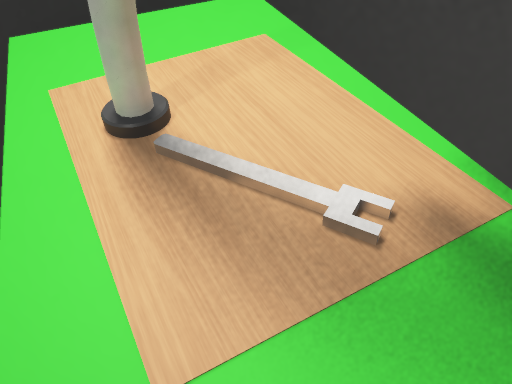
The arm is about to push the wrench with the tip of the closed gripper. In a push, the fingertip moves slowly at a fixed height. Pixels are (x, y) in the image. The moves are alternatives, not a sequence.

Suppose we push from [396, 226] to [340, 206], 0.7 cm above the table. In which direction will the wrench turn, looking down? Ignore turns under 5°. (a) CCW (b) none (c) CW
b

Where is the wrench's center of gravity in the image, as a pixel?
[269, 181]

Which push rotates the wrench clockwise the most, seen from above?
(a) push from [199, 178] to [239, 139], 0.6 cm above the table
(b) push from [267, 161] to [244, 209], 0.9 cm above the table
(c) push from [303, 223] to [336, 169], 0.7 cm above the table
(a)

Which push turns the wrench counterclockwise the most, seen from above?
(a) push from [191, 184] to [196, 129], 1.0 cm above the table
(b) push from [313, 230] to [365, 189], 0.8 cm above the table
(b)
